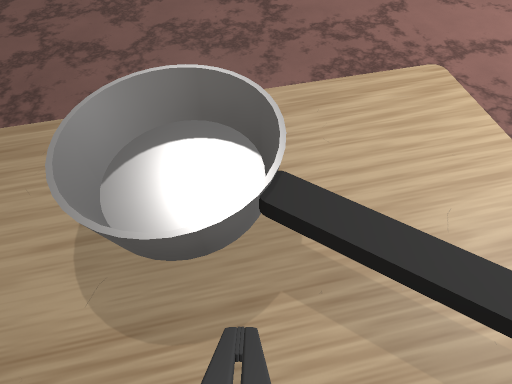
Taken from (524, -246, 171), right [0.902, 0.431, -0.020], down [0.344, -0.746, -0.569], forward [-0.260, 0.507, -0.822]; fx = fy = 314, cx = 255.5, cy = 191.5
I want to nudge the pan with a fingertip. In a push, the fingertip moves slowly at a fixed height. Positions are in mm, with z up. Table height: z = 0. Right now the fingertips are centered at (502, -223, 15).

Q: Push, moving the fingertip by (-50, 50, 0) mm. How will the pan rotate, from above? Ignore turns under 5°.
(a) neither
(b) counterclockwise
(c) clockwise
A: a

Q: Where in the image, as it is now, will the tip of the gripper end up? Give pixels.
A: (204, 208)

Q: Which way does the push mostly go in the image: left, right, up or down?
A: up

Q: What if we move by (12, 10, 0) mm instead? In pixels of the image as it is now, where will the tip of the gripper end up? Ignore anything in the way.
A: (274, 322)

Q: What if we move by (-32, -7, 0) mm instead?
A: (175, 313)

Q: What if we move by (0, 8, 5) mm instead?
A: (247, 310)

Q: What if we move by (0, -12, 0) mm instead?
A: (228, 357)
